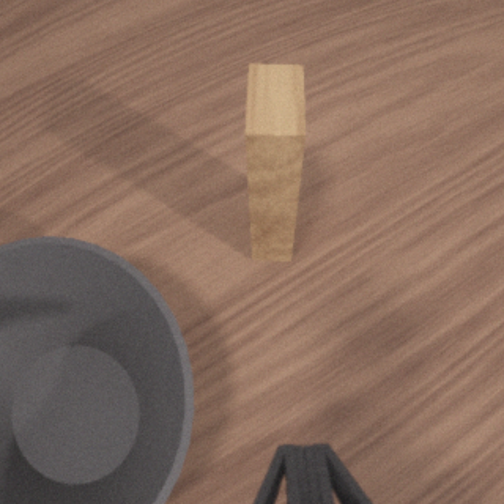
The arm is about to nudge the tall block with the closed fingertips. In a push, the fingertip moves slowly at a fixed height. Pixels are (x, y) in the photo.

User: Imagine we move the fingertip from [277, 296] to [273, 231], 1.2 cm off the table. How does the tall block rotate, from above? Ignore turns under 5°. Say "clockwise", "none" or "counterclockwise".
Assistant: none
